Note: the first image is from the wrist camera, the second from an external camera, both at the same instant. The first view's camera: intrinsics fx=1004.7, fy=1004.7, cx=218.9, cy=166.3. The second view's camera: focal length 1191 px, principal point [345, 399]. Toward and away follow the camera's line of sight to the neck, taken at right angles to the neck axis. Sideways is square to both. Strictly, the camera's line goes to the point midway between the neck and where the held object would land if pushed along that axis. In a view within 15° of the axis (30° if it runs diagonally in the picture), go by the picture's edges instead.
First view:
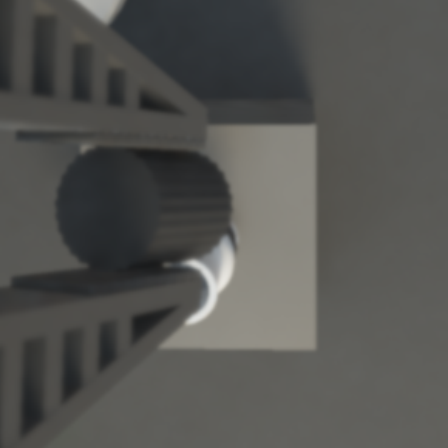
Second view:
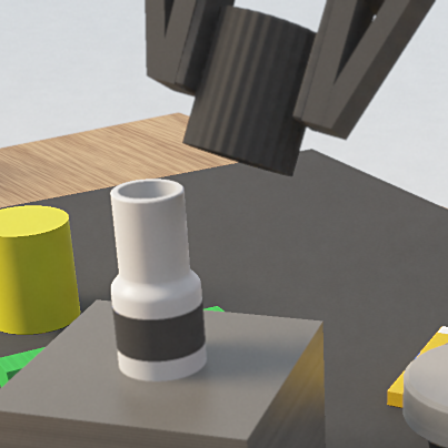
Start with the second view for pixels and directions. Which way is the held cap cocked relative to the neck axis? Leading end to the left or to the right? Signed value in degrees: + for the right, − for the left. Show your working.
Leading end at [237, 159]
20 mm back along its center line: [270, 43]
If it were straight, that would be at [231, 39]
The difference has a component of 40.9 px to the right
At about 6.09 px/mm, that's 40.9 / 6.09 = 6.7 mm
Its back end leans asin(6.7 / 20) = 20° that way, so its leading end points to the left
=> -20

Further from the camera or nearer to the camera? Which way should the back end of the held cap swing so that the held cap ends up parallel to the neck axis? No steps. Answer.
Nearer

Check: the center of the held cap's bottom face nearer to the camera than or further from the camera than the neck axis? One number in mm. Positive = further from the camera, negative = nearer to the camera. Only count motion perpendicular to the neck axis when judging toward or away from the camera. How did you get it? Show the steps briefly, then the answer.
The second view: leading end at [237, 159], neck at [147, 189]
The first view: leading end at [182, 205], neck at [181, 290]
Let g be the gap along the axis, d the offset away from the second view's camera, and s the offset to the right in the second view
s ≈ 15.8 mm
In the second view it looks 4.0 mm out along the axis: 0.95 g + 0.3 d - 0.01 s = 4.0
In the first view it looks -4.7 mm across the axis (right is positive): -0.74 d - 0.67 s = -4.7
Solving: g = 6.9 mm, d = -8.0 mm
=> -8.0

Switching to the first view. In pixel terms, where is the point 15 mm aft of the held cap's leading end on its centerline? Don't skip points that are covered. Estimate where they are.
[135, 207]

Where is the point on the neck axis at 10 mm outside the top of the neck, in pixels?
[174, 309]

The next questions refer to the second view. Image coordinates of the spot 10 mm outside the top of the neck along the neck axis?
[142, 133]

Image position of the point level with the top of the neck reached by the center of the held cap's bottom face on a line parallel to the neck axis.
[239, 199]

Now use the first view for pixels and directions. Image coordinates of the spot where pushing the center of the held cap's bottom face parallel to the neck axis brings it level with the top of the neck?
[187, 196]
